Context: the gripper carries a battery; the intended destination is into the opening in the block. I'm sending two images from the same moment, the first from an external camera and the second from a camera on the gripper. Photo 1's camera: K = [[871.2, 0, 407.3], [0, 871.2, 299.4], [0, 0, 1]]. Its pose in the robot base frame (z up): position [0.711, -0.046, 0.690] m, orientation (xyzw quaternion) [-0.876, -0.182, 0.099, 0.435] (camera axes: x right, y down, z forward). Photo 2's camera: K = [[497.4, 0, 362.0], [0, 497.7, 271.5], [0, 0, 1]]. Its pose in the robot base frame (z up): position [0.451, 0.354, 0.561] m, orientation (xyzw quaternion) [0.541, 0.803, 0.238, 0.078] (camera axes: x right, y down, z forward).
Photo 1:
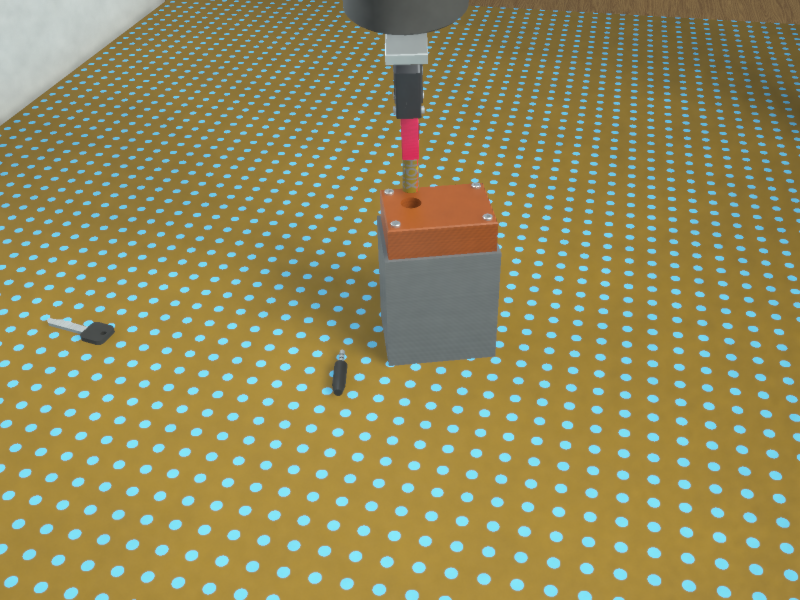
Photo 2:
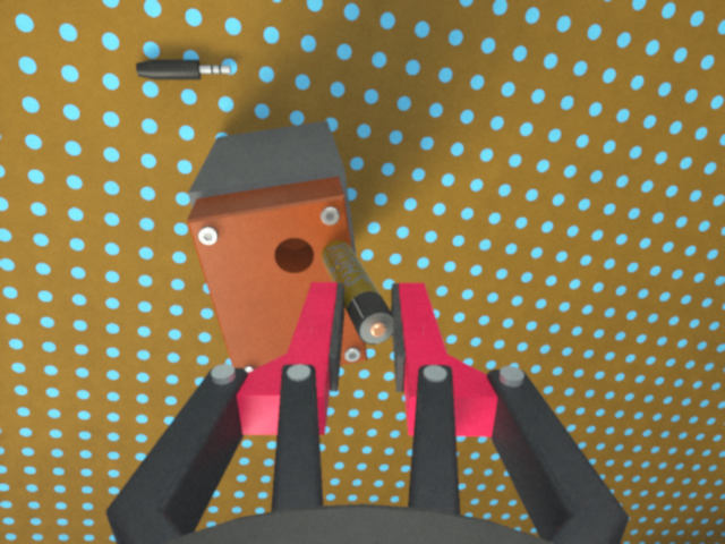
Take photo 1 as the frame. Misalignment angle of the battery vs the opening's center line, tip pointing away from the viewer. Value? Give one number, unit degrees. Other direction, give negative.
-9

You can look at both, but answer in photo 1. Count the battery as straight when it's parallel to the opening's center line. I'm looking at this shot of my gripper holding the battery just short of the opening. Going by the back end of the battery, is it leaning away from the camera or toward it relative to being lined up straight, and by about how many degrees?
Away from the camera, 9°

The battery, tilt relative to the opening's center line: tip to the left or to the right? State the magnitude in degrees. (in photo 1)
1° left

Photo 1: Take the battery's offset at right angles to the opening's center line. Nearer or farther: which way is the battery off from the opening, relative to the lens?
Farther
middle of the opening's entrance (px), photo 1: [411, 202]
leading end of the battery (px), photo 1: [410, 190]
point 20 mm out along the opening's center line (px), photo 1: [410, 174]
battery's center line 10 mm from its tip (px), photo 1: [410, 175]
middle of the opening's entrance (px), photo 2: [294, 255]
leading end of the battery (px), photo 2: [336, 254]
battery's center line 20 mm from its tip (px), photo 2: [352, 283]
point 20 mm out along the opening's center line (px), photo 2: [295, 285]
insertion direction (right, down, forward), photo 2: [-0.13, -0.47, 0.87]
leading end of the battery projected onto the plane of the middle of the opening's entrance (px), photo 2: [336, 252]
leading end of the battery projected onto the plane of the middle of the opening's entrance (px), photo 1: [410, 191]
